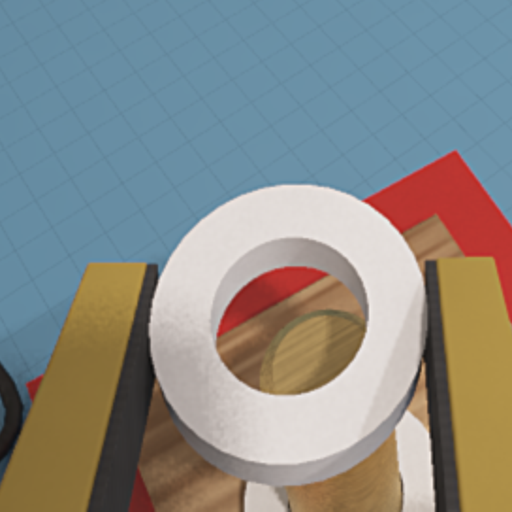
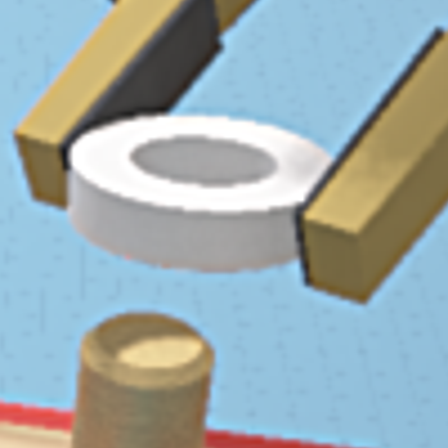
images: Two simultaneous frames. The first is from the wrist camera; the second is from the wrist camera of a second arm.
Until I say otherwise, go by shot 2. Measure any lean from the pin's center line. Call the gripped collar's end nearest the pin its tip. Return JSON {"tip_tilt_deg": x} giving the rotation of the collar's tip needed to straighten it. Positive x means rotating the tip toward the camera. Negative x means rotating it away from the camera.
{"tip_tilt_deg": -6}

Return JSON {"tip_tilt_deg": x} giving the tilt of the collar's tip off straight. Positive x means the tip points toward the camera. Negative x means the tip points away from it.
{"tip_tilt_deg": 6}

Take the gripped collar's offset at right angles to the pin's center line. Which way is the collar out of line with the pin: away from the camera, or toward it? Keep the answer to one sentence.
It is out of line away from the camera.

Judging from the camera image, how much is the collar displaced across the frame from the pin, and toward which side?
5 mm toward the right

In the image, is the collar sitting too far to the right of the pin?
Yes
